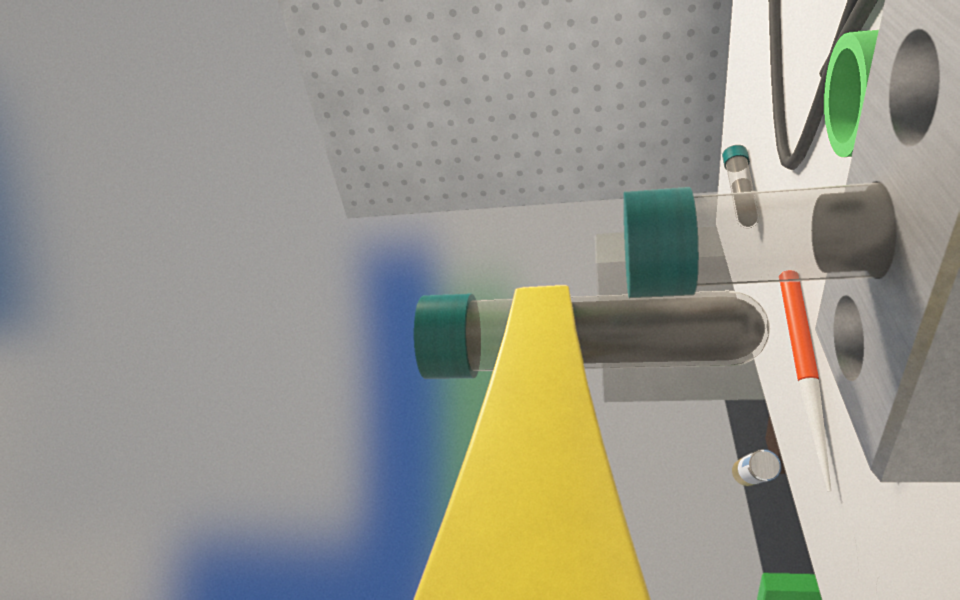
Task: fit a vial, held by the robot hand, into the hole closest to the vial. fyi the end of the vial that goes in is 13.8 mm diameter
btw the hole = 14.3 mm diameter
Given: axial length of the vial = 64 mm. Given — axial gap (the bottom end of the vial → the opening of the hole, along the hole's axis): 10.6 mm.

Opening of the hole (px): (847, 338)
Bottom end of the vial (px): (768, 327)
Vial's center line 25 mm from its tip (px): (626, 331)
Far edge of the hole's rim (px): (833, 338)
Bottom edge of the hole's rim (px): (850, 381)
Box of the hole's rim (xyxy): [833, 295, 864, 381]
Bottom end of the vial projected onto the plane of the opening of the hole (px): (831, 324)
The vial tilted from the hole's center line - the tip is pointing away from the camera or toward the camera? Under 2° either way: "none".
none
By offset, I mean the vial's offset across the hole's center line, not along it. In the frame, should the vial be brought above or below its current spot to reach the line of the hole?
Below
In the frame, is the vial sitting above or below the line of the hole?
Above
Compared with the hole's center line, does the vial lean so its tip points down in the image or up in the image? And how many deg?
0°
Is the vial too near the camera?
No
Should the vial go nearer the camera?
Yes
